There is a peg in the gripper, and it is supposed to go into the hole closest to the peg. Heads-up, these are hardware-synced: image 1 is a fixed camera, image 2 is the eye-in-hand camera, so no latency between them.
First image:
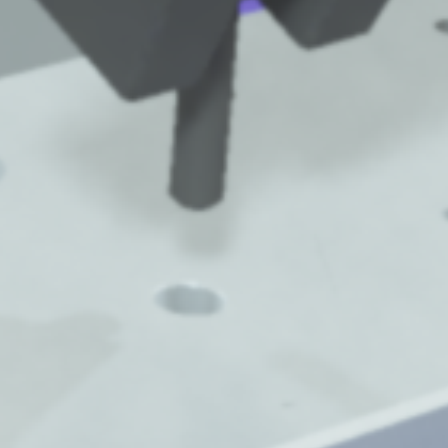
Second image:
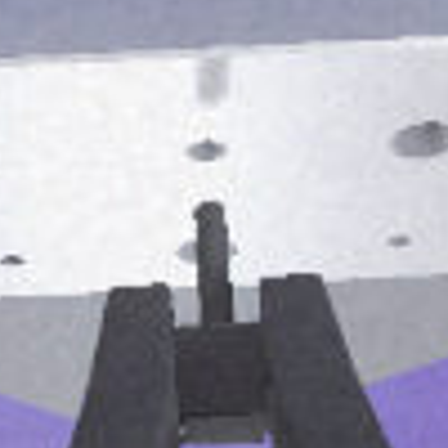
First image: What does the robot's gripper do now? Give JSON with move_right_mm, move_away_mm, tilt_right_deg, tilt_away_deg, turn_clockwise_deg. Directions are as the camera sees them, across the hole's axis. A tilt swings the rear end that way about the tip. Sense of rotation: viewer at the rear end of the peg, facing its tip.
{"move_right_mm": 0.2, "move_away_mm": -0.2, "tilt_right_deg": 0, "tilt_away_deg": 0, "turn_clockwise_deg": 0}
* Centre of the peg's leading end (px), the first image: x=195, y=202
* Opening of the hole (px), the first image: x=189, y=299
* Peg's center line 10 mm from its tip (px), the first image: x=205, y=85
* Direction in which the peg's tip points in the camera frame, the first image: [-0.07, 0.95, 0.30]
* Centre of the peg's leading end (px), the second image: x=209, y=204
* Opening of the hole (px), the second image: x=206, y=151
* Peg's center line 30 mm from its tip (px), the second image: x=224, y=423
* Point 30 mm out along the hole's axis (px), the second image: x=219, y=358
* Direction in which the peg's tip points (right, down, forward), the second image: [-0.05, -0.79, 0.60]
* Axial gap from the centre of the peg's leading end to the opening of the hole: 8.2 mm
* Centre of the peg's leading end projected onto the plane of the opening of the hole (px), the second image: x=205, y=152
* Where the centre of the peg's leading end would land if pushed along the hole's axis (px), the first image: x=187, y=297
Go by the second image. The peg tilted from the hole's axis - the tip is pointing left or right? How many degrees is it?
0°
